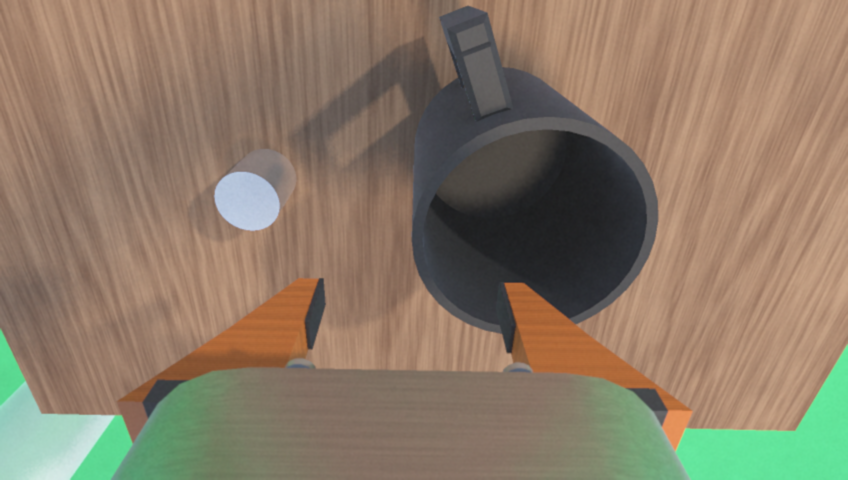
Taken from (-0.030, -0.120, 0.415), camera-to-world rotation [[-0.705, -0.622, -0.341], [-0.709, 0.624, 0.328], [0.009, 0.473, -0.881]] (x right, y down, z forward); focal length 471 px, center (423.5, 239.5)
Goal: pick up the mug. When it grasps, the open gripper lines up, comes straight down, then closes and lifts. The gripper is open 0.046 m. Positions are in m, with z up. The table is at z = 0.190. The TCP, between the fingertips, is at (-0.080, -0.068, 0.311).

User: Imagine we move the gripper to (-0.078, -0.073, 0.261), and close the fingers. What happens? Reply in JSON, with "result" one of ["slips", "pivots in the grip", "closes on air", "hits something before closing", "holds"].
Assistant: {"result": "holds"}
